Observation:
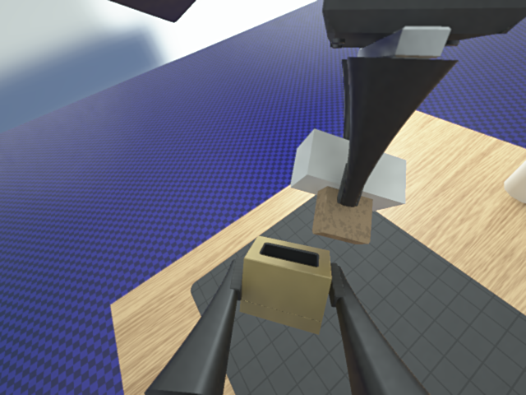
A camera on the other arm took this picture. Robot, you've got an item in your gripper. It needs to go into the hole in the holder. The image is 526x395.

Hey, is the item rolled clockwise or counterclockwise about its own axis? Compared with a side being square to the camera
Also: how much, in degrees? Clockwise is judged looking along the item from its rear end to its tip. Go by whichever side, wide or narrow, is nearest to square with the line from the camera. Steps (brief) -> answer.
Across its tip, its midline runs from [317, 233] to [362, 244]
Square to the camera, that would run from [314, 234] to [367, 243]
So it's rolled about 32° counterclockwise
Final answer: Counterclockwise, 32 degrees

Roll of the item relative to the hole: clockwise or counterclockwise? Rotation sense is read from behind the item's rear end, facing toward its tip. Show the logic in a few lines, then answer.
Across its tip, its midline runs from [317, 233] to [362, 244]
Matched to the hole, that would run from [314, 234] to [366, 243]
So it's rolled about 23° counterclockwise
Final answer: Counterclockwise

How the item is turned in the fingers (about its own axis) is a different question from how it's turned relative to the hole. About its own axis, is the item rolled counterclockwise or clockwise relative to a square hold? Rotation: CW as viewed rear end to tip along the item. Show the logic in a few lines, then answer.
Across its tip, its midline runs from [317, 233] to [362, 244]
Square in the fingers, that would run from [314, 234] to [367, 243]
So it's rolled about 24° counterclockwise
Final answer: Counterclockwise

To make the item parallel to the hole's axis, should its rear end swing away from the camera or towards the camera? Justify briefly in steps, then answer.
If it were straight, the item would be seen about 66° from end-on
It's seen about 99° from end-on
Its rear end leans 99 - 66 = 33° away from the camera, so its tip points towards the camera
Final answer: Towards

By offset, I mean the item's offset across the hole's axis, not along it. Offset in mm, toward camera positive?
-10.2 mm

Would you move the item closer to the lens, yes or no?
Yes

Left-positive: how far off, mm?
-24.3 mm

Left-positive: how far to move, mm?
24.3 mm
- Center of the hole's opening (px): [289, 253]
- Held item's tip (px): [340, 238]
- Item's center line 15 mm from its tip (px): [342, 212]
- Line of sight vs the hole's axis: 59 degrees
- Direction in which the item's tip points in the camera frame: [-0.20, 0.94, -0.27]
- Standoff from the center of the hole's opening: 10.5 mm
